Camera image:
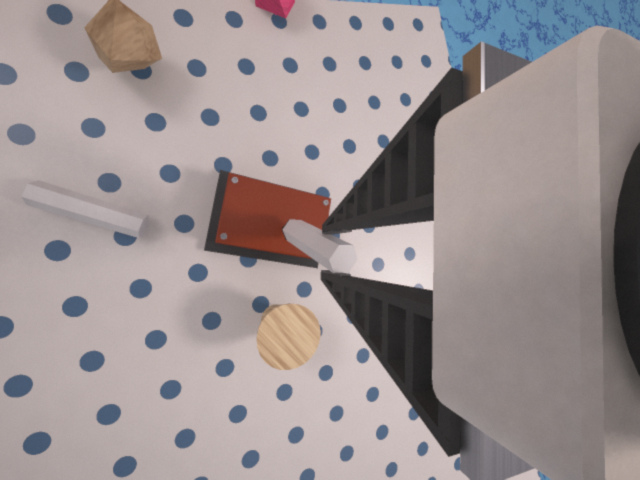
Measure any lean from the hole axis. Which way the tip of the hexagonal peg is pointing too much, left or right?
It points too much to the left.

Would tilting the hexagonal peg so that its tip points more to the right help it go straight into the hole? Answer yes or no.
yes

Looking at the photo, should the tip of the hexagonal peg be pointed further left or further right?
It should be pointed further right.

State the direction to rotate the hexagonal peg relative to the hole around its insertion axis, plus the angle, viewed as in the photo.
clockwise, 8°

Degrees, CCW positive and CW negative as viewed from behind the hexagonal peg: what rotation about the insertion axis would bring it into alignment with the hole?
-8°

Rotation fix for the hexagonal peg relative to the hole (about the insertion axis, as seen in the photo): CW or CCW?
CW

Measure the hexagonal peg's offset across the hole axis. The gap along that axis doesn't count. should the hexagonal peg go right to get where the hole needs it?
yes

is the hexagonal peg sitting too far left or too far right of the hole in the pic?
too far left

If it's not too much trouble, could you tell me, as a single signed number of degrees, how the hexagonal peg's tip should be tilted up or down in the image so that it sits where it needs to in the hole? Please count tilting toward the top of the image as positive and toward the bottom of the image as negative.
-17°
